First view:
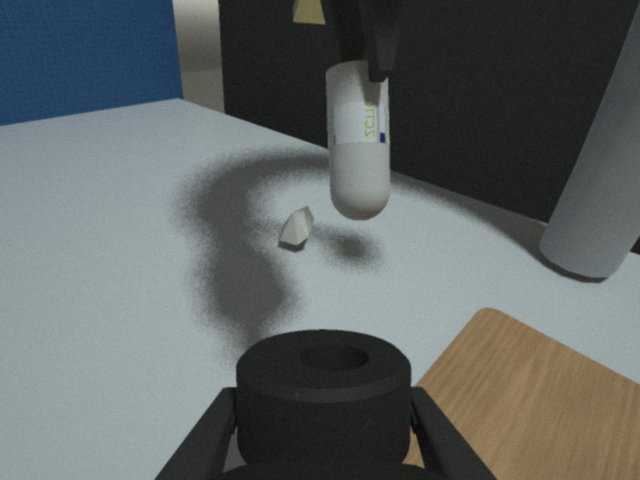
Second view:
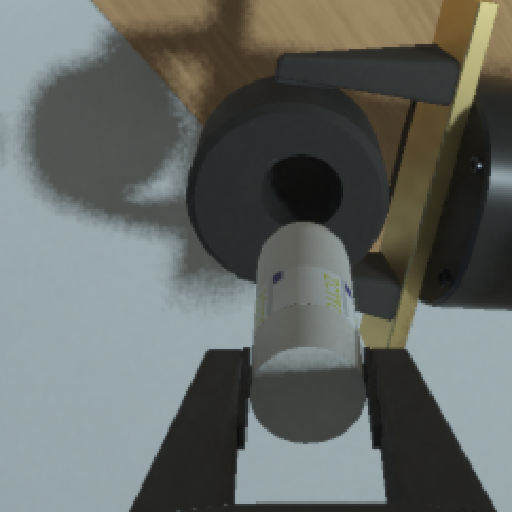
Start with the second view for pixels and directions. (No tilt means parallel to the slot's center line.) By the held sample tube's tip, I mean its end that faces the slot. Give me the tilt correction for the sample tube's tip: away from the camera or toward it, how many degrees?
Away from the camera, 2°
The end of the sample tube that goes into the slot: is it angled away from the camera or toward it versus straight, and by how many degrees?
Toward the camera, 2°
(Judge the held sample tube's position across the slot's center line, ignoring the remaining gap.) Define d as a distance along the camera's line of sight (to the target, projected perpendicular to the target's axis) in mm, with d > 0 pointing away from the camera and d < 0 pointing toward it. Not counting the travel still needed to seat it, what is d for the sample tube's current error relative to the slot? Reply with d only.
-8.1
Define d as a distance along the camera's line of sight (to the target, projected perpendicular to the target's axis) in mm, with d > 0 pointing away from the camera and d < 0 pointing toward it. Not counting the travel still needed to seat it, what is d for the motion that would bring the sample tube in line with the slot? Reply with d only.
8.1
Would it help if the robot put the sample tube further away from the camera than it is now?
Yes
